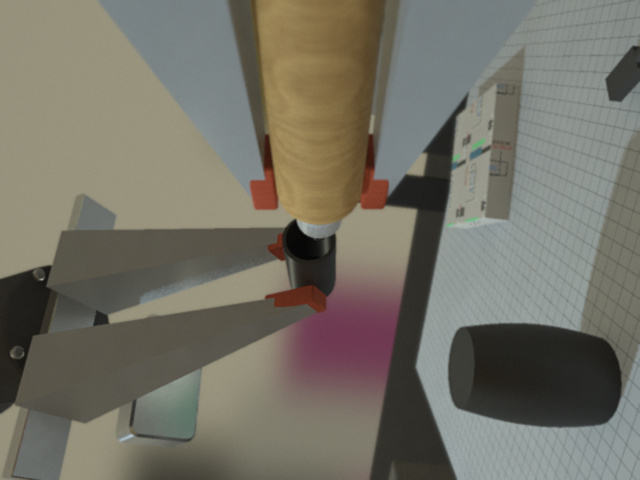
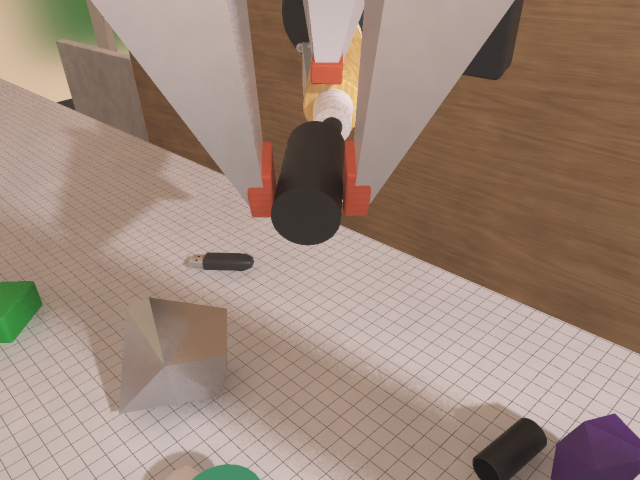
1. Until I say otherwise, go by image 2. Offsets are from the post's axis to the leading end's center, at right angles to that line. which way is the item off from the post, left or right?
left

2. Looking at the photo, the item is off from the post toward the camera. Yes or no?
Yes
